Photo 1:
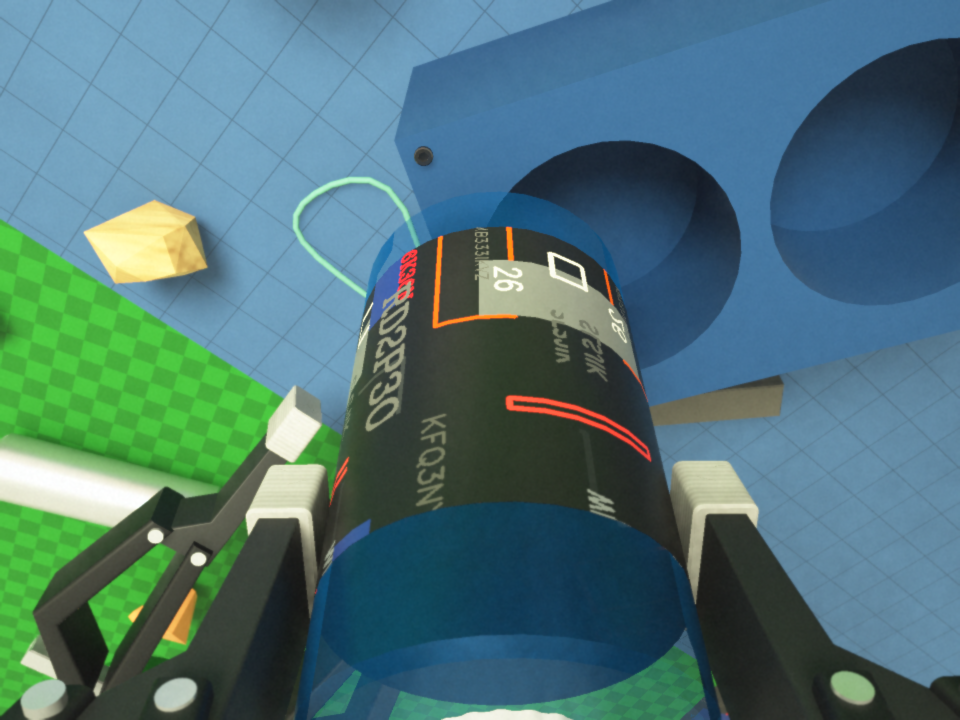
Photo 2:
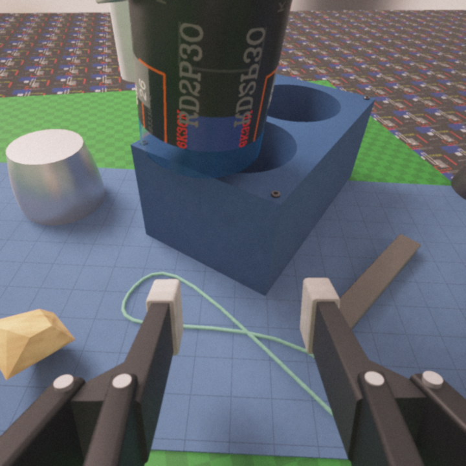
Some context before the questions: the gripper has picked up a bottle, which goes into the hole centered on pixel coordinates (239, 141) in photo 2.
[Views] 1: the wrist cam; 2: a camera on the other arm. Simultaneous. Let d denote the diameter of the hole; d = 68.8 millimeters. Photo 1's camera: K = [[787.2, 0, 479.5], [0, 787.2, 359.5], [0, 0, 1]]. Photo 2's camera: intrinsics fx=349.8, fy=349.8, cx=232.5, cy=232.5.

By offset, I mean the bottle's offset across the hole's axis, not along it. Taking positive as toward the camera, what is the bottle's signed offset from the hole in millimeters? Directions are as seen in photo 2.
+21 mm
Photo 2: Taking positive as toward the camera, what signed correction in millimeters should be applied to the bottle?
-21 mm
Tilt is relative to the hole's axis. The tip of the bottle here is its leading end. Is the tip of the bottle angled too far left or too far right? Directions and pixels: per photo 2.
Too far left
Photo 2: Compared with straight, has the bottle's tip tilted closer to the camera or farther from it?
Farther from the camera.
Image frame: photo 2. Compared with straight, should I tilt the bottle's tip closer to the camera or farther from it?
Closer to the camera.
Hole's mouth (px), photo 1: (608, 269)
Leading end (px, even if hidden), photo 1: (493, 298)
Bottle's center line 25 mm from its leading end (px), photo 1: (495, 363)
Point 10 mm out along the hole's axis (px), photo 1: (614, 287)
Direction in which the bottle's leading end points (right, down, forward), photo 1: [-0.01, -0.66, 0.75]
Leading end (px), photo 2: (201, 142)
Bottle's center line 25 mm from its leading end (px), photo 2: (204, 98)
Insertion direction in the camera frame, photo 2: [-0.04, 0.73, 0.68]
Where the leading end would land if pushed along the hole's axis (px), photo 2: (201, 159)
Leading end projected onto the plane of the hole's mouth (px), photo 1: (492, 279)
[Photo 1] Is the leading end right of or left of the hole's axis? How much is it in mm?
30 mm left
